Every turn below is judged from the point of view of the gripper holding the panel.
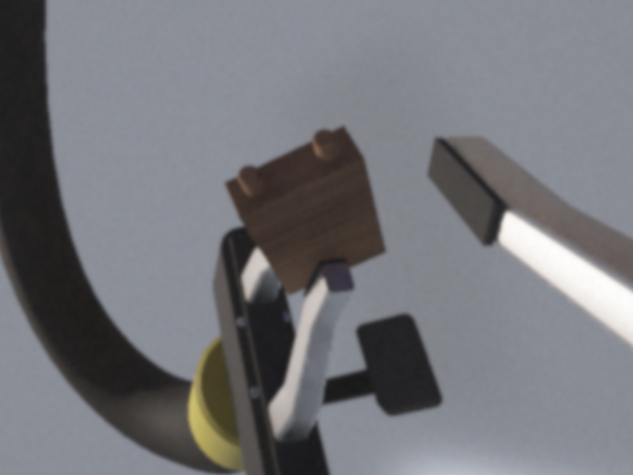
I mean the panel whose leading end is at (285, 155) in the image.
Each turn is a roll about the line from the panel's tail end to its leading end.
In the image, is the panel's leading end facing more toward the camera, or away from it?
Toward

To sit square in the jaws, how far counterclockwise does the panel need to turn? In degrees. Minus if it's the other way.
10.3
